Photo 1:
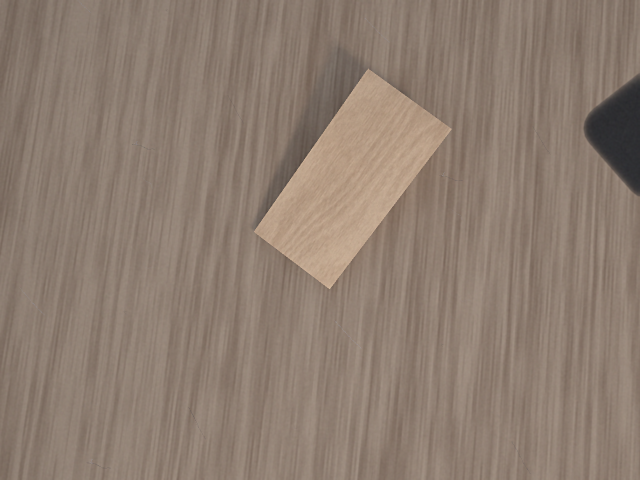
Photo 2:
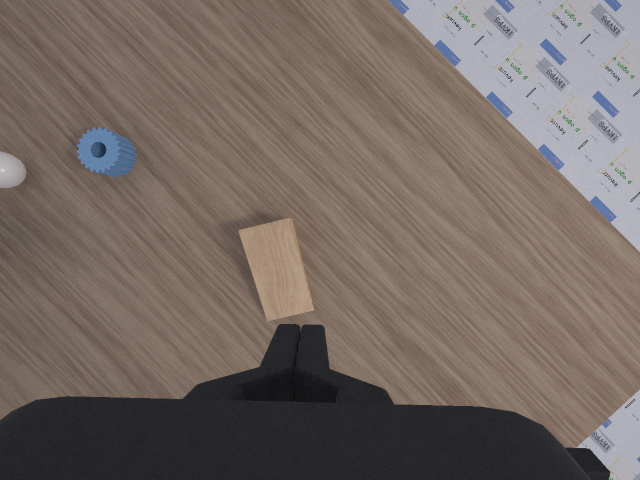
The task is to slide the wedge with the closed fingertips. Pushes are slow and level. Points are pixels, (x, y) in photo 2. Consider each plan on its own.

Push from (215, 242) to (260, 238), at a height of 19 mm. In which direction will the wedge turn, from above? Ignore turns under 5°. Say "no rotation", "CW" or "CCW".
CW

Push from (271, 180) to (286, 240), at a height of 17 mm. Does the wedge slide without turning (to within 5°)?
No.

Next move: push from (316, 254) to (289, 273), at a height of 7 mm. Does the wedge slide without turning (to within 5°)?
No.

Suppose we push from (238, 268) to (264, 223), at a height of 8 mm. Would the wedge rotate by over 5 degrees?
Yes

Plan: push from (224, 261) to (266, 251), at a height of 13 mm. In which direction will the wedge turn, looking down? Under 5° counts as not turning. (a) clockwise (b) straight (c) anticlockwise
a

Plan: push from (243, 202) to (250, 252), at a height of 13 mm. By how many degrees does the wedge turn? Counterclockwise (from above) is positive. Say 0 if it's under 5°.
19

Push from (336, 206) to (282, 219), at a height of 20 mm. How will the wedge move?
It slides, and turns counterclockwise by about 15° (seen from above).

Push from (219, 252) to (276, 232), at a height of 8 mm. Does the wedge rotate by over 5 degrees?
Yes.
